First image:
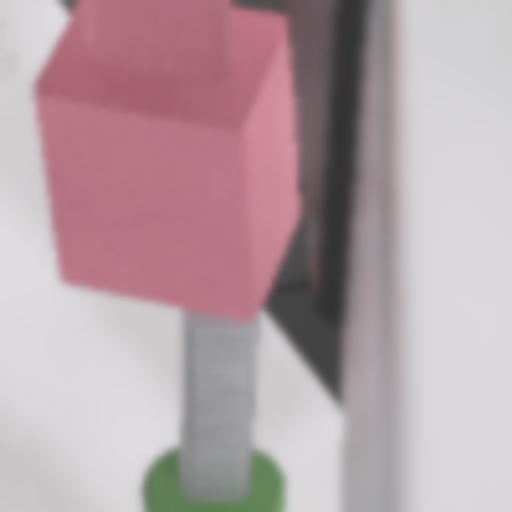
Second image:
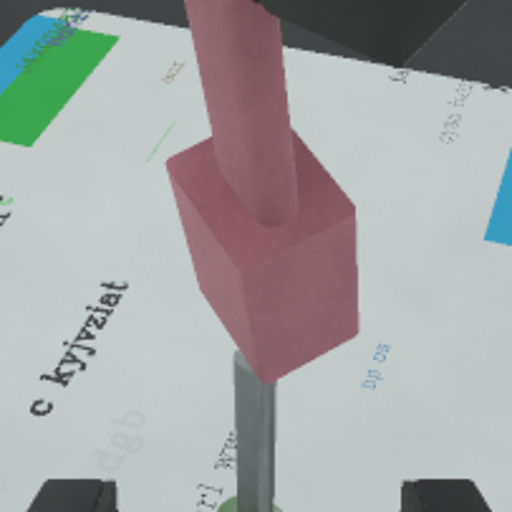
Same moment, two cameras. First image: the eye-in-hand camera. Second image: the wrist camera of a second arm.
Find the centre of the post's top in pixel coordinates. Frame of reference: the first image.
(221, 312)
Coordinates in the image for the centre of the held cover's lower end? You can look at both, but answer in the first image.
(180, 248)
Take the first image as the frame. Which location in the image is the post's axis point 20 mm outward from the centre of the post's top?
(226, 182)
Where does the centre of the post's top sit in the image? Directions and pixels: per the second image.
(255, 363)
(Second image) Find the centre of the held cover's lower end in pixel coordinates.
(277, 310)
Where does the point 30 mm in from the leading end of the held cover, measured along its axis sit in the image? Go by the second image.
(244, 101)
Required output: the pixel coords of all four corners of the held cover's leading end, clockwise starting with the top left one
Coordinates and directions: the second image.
(197, 286), (290, 237), (362, 334), (264, 388)
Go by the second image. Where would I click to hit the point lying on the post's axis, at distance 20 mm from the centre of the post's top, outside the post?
(254, 228)
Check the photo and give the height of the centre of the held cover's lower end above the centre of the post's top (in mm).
10.6 mm
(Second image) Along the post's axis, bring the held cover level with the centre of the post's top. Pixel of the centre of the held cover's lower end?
(276, 376)
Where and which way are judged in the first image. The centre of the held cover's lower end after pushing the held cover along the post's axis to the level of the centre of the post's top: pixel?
(179, 314)
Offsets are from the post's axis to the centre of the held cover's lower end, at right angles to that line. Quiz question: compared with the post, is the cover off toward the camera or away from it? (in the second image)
Toward it
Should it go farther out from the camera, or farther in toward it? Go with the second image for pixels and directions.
Farther out from the camera, 2.0 mm.
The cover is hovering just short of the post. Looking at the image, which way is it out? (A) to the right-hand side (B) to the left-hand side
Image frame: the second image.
A
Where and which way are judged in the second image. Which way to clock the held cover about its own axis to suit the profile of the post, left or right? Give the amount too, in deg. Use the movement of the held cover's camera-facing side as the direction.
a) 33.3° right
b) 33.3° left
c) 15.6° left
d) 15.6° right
d
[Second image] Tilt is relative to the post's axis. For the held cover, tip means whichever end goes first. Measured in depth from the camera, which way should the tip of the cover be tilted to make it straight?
Toward the camera
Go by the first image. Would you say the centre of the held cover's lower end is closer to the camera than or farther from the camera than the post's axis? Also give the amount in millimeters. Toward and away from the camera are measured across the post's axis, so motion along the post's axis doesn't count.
Closer, 0.3 mm
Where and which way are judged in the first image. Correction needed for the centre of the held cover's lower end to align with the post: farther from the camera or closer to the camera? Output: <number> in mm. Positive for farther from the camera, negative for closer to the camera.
0.3
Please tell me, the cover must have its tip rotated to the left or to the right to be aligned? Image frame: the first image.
To the left.
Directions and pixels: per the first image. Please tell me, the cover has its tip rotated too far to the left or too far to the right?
Too far to the right.
